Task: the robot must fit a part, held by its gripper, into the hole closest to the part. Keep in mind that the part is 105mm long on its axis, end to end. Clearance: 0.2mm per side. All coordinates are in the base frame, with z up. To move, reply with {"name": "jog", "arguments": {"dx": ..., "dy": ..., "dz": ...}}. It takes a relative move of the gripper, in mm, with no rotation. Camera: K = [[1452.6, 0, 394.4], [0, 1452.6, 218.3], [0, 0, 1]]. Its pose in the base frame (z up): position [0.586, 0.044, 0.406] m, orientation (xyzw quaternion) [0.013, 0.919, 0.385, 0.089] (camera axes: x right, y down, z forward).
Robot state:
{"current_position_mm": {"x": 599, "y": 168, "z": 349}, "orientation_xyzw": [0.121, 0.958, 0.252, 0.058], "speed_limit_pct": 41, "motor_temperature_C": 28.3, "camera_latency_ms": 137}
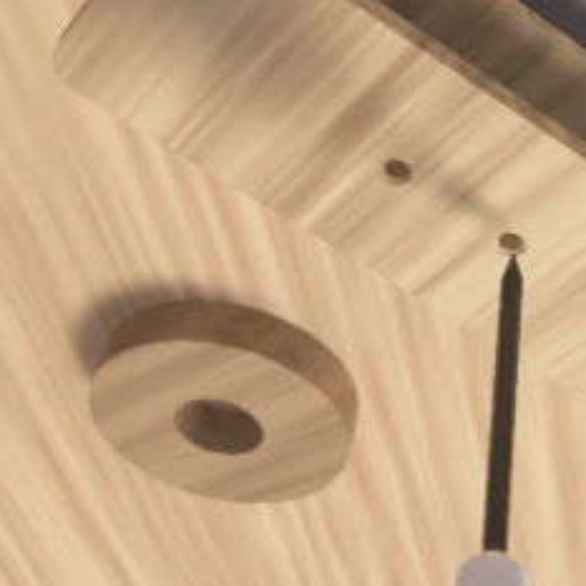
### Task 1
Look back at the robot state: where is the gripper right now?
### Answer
{"x": 599, "y": 168, "z": 349}
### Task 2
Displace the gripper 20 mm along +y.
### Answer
{"name": "jog", "arguments": {"dx": 0, "dy": 20, "dz": 0}}
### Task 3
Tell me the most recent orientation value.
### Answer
[0.121, 0.958, 0.252, 0.058]
